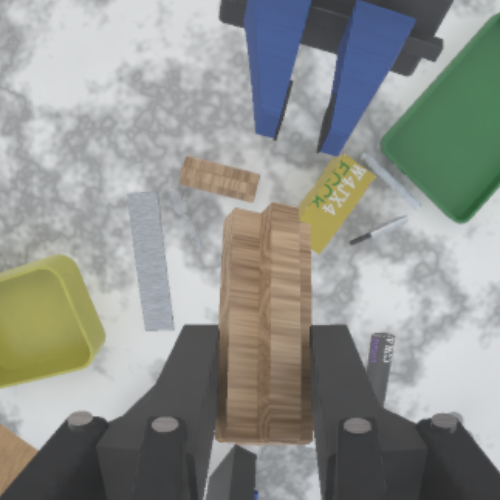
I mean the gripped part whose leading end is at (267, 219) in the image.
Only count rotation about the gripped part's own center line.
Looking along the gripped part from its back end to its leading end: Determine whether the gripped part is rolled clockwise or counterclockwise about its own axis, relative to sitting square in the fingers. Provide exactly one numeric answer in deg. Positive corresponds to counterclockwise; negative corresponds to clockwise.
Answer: -26
